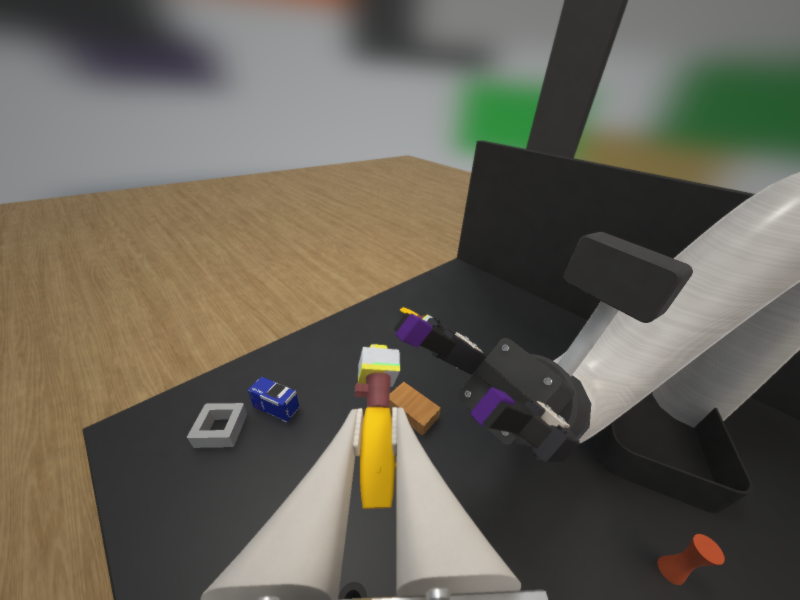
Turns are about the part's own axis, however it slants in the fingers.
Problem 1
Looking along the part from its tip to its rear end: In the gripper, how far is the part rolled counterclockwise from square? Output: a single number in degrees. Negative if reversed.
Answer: 14

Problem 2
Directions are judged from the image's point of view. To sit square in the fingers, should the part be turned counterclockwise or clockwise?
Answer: counterclockwise
